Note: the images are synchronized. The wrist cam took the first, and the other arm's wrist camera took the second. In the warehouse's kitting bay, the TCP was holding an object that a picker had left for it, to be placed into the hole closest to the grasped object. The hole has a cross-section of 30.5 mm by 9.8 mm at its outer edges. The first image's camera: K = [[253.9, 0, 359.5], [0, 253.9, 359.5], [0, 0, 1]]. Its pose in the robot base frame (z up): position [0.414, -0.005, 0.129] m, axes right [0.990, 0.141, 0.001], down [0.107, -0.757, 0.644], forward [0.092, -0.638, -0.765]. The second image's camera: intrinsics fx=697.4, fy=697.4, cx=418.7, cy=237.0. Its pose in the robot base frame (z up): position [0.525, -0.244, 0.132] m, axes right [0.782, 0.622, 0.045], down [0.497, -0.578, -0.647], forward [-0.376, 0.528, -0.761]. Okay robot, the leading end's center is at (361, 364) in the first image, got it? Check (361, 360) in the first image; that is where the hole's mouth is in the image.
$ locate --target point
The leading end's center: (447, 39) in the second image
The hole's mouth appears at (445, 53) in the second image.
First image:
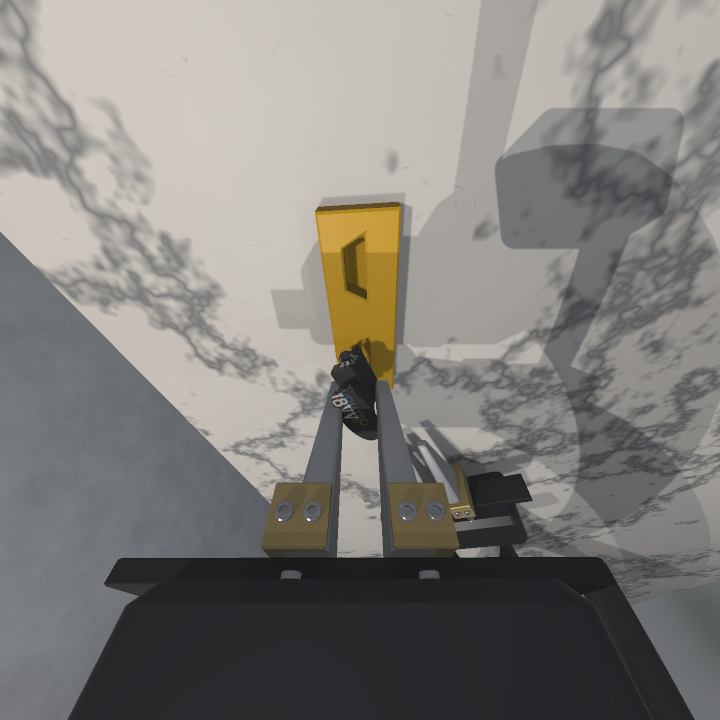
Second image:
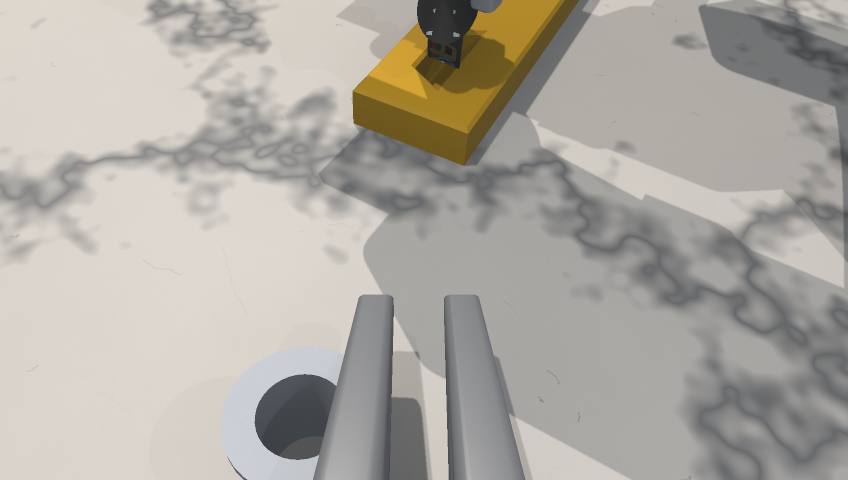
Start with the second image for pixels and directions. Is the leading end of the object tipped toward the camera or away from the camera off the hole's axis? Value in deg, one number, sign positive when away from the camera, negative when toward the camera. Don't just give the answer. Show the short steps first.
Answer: If it were straight, the object would be seen about 56° from end-on
It's seen about 58° from end-on
Its tail end leans 58 - 56 = 2° away from the camera, so its leading end points toward the camera
=> -2

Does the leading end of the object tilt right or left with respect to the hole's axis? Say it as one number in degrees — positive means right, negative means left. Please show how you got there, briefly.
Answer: Leading end at (447, 39)
10 mm back along its center line: (448, 7)
If it were straight, that would be at (449, 8)
The difference has a component of 1.5 px left
At about 3.64 px/mm, that's 1.5 / 3.64 = 0.4 mm
Its tail end leans asin(0.4 / 10) = 2° that way, so its leading end points right
=> 2

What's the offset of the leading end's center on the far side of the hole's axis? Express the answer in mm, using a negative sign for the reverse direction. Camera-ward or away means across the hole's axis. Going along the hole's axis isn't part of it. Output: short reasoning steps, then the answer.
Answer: The second image: leading end at (447, 39), hole at (445, 53)
The first image: leading end at (361, 364), hole at (361, 360)
Let g be the gap along the axis, d the offset away from the second image's camera, and s the offset to the right in the second image
s ≈ 0.1 mm
In the second image it looks 3.8 mm out along the axis: 0.82 g + 0.57 d = 3.8
In the first image it looks 2.5 mm out along the axis: 0.64 g - 0.69 d - 0.33 s = 2.5
Solving: g = 4.4 mm, d = 0.4 mm
=> 0.4

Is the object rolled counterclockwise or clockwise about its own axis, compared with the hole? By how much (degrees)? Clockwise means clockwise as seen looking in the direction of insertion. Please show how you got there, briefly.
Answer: Across its leading end, its midline runs from (431, 38) to (462, 40)
Matched to the hole, that would run from (433, 35) to (461, 43)
So it's rolled about 21° counterclockwise
=> counterclockwise, 21°

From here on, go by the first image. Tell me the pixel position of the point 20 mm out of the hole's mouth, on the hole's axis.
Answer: (361, 384)

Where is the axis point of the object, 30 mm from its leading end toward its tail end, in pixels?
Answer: (358, 404)

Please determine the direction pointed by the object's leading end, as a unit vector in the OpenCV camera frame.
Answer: [0.04, -0.64, 0.76]

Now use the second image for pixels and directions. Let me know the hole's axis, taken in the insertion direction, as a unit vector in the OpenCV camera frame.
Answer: [-0.05, 0.65, 0.76]

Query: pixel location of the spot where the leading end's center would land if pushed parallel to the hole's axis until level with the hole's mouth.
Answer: (446, 52)

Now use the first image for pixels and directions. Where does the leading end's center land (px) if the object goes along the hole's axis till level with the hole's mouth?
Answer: (361, 359)
